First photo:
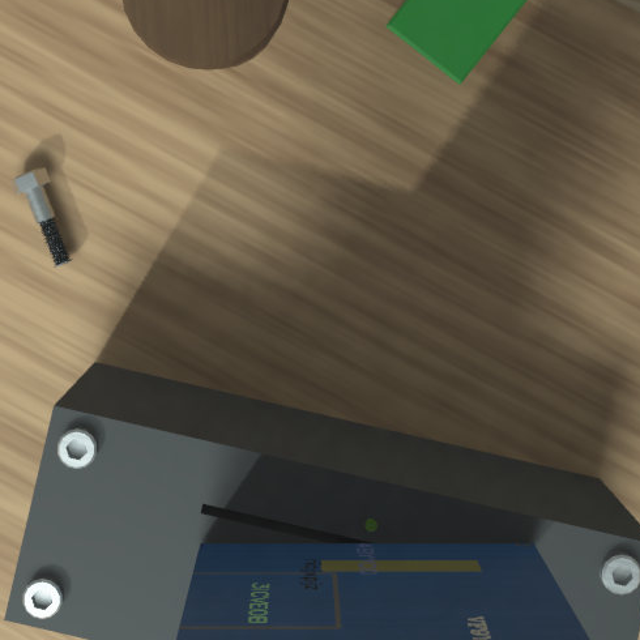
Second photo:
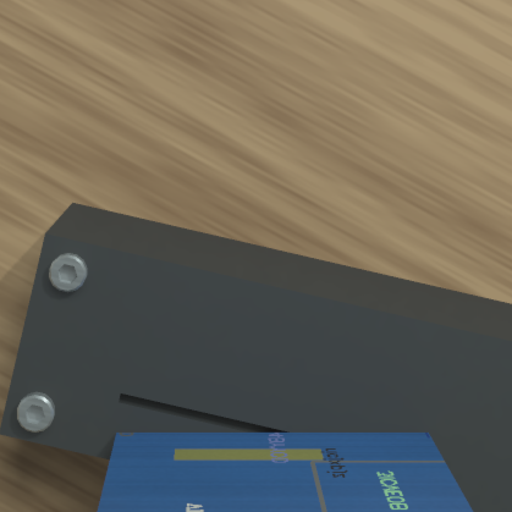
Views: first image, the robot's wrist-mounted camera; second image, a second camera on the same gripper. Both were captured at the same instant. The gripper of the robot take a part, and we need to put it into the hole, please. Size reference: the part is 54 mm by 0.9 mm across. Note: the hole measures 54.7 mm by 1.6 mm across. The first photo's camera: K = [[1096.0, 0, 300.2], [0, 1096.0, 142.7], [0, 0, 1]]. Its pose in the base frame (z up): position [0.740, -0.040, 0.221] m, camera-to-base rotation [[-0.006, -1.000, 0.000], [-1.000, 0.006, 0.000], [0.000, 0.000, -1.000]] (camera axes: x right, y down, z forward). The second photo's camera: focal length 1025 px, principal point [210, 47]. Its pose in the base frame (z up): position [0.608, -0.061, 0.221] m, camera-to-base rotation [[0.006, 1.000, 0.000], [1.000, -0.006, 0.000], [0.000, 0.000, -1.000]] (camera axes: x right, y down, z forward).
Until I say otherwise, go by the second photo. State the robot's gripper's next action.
Twist the part 13 degrees clockwise, as seen from its back end. Then push it straight in.
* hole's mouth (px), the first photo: [365, 546]
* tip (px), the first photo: [366, 545]
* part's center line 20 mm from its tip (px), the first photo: [375, 596]
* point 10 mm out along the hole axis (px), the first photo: [369, 570]
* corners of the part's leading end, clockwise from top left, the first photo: [208, 542], [525, 542], [525, 548], [208, 548]
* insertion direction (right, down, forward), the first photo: [0.00, 0.00, 1.00]
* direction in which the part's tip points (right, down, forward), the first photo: [0.00, 0.00, 1.00]
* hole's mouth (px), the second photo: [273, 433]
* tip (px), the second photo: [272, 434]
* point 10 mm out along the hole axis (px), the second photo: [277, 456]
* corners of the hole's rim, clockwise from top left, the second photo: [124, 394], [424, 463], [422, 472], [122, 403]
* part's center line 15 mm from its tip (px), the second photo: [278, 470]
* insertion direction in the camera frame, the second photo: [0.00, 0.00, 1.00]
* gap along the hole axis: 0 mm
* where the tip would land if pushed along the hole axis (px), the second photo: [272, 434]
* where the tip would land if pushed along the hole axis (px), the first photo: [366, 545]

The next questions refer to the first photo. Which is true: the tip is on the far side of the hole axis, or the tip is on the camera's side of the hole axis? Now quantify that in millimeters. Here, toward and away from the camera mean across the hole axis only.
0 mm
